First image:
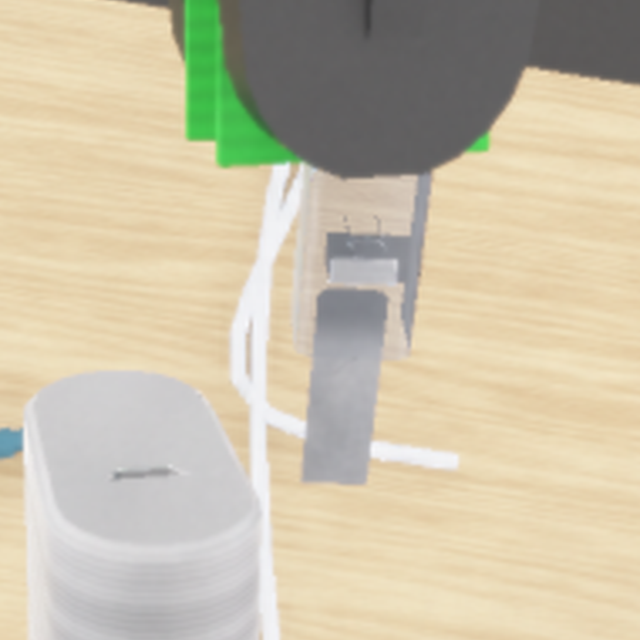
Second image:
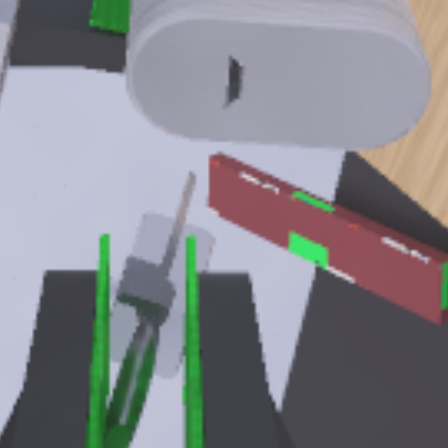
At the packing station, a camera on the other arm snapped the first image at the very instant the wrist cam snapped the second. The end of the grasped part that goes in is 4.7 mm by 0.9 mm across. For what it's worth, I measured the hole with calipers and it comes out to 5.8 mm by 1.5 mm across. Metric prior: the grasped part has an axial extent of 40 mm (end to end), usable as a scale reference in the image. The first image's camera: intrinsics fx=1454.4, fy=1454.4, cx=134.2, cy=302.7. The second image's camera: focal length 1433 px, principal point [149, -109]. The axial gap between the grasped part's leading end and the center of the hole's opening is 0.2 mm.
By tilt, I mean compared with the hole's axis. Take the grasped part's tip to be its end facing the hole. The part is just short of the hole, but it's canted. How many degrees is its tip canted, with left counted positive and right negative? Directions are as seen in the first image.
+2°
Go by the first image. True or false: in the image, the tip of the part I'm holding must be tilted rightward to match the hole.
True
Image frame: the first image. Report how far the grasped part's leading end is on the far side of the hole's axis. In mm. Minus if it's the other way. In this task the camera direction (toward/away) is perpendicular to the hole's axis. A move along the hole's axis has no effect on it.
-0.8
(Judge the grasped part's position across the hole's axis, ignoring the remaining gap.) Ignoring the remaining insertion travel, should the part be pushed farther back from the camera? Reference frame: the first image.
Yes.
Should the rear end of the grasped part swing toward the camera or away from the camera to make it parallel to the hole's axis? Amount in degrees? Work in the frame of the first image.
8° away
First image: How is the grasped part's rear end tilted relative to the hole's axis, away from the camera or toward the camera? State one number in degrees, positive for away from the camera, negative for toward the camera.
-8
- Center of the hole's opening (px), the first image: [145, 471]
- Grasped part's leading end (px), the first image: [332, 480]
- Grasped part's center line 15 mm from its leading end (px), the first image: [352, 295]
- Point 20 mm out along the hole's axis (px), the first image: [146, 207]
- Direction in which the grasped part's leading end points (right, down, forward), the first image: [-0.02, 0.88, 0.47]
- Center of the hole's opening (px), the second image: [235, 82]
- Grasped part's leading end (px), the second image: [188, 188]
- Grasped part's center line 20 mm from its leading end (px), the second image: [157, 298]
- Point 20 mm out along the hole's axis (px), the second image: [241, 185]
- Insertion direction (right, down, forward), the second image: [0.03, -0.35, 0.94]
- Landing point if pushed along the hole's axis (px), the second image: [188, 186]
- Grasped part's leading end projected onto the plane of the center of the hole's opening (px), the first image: [332, 483]
